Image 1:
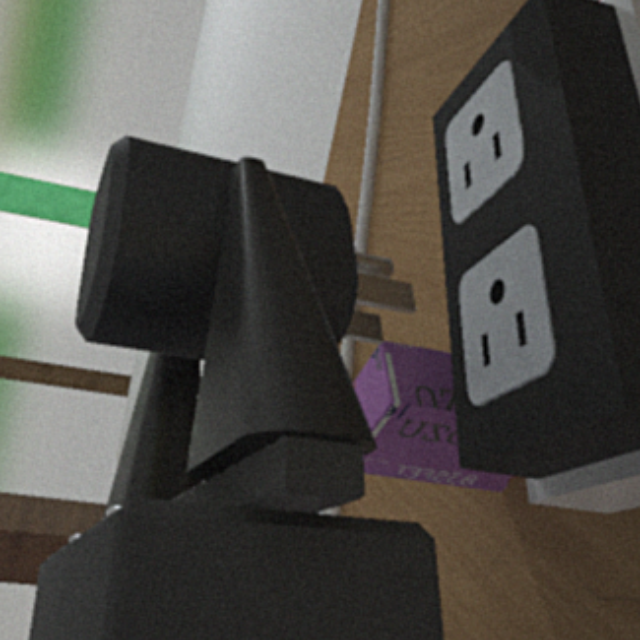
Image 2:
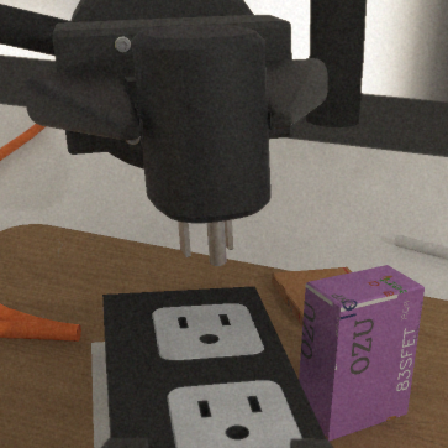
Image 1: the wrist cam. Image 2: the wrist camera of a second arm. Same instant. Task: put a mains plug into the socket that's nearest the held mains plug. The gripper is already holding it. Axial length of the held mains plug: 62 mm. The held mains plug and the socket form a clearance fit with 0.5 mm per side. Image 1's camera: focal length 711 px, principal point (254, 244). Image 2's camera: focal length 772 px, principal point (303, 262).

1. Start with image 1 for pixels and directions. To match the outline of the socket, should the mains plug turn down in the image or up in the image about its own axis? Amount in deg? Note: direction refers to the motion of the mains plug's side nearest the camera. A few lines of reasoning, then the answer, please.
Across its leading end, its midline runs from (387, 261) to (399, 328)
Matched to the socket, that would run from (390, 258) to (396, 330)
So it's rolled about 8° up in the image
So: Down, 8°
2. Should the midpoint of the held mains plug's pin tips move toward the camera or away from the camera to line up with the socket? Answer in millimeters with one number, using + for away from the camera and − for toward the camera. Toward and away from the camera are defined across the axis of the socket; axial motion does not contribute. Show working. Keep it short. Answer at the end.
Image 1: leading end at (393, 293), socket at (500, 316)
Image 2: leading end at (212, 256), socket at (206, 329)
Let g be the gap along the axis, d the offset away from image 1's camera, and s the offset downward in image 1
s ≈ -0.5 mm
In image 1 it looks 21.2 mm out along the axis: 0.85 g + 0.53 d = 21.2
In image 2 it looks 1.3 mm across the axis (right is positive): 0.94 d + 0.34 s = 1.3
Solving: g = 24.0 mm, d = 1.6 mm
So: -1.6
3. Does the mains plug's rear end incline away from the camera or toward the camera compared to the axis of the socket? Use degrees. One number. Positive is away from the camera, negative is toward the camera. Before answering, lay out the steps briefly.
If it were straight, the mains plug would be seen about 66° from end-on
It's seen about 61° from end-on
Its rear end leans 66 - 61 = 5° toward the camera, so its leading end points away from the camera
So: -5
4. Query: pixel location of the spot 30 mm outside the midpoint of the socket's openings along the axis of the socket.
(369, 291)
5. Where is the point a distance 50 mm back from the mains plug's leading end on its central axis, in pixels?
(156, 246)
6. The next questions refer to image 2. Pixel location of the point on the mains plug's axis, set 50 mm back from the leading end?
(199, 77)
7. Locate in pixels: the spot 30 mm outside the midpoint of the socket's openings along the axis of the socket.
(207, 235)
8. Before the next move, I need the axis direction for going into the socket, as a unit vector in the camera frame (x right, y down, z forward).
[-0.06, 0.92, 0.40]
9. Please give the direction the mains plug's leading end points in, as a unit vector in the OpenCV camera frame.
[0.02, 0.92, 0.38]
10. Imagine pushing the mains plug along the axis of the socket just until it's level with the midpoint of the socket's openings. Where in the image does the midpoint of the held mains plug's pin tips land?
(210, 330)
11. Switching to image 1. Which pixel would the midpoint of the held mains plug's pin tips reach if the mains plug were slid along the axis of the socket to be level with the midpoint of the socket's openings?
(496, 313)
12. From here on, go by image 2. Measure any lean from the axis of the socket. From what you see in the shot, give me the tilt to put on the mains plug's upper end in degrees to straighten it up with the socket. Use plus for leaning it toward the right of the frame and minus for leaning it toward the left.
5°
